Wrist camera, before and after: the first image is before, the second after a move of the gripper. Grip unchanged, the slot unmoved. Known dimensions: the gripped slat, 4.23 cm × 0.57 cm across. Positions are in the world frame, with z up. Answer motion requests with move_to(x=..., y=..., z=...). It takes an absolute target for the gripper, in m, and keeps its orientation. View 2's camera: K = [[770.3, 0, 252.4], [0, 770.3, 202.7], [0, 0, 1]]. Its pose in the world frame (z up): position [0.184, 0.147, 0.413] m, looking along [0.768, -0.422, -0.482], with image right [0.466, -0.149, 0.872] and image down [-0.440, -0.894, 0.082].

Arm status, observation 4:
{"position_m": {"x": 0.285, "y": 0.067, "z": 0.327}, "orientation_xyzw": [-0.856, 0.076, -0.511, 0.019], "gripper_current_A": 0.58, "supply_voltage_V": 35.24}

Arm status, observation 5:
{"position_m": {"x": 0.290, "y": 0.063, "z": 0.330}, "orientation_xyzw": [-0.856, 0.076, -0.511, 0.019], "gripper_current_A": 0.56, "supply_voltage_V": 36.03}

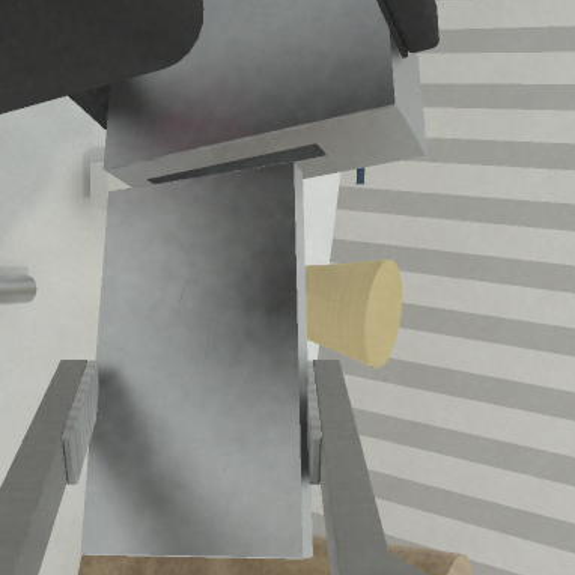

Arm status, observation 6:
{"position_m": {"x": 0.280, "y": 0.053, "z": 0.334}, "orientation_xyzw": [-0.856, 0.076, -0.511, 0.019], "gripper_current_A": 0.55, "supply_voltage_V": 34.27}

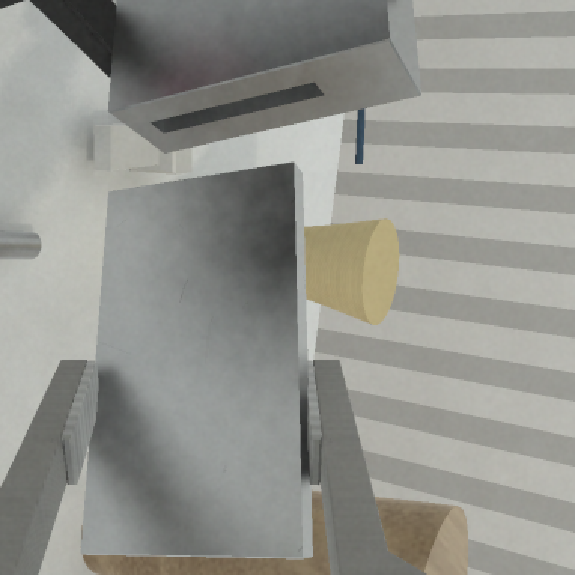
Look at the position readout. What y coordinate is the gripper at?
0.053
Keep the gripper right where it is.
move_to(x=0.280, y=0.053, z=0.334)
